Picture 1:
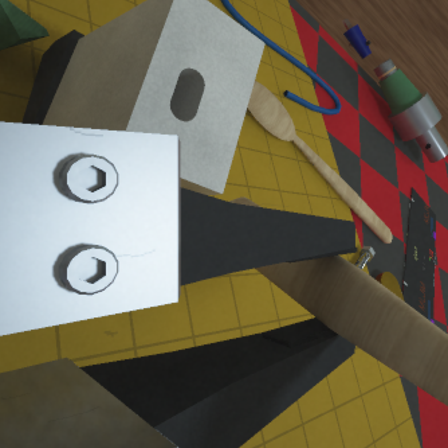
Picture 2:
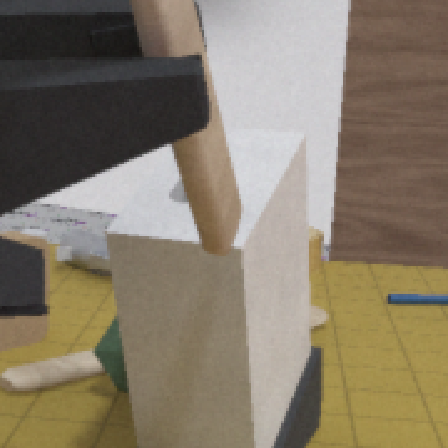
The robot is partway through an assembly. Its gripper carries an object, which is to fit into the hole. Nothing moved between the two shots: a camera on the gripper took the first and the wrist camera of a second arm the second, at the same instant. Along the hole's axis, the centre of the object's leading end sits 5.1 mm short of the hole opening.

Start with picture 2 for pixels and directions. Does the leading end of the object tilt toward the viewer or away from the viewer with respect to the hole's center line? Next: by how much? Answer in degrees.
away, 21 deg
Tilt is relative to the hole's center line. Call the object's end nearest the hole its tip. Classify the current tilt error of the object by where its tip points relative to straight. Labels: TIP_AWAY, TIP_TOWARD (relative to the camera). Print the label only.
TIP_AWAY
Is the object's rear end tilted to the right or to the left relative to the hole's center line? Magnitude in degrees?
left, 7 deg
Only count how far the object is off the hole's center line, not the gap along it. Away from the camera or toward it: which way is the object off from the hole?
toward
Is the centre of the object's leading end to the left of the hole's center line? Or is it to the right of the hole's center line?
right
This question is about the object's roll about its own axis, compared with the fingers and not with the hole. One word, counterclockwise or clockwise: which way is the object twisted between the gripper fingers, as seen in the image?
clockwise
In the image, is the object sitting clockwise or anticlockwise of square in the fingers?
clockwise
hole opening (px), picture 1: (188, 94)
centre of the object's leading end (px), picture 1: (226, 214)
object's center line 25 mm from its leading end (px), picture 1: (282, 253)
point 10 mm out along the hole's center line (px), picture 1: (211, 87)
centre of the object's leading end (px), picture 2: (226, 239)
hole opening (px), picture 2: (192, 185)
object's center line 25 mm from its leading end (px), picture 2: (199, 142)
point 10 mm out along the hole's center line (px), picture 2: (188, 140)
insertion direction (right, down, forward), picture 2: [0.12, 0.83, 0.55]
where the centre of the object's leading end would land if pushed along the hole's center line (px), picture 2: (228, 264)
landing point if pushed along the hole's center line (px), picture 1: (214, 214)
